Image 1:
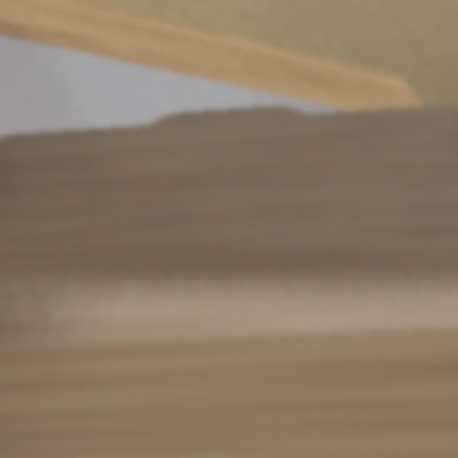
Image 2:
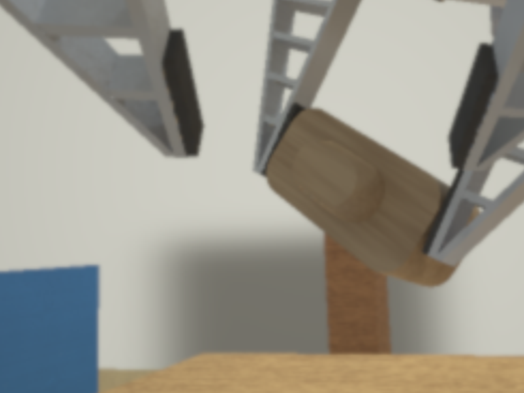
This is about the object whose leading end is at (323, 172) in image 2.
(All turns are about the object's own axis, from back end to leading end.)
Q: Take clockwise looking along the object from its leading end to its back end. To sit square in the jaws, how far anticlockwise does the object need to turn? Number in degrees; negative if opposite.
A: +8.9
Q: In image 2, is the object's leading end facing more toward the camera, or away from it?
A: Toward
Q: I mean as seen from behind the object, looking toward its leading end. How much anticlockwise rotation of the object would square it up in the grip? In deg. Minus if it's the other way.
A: -8.9
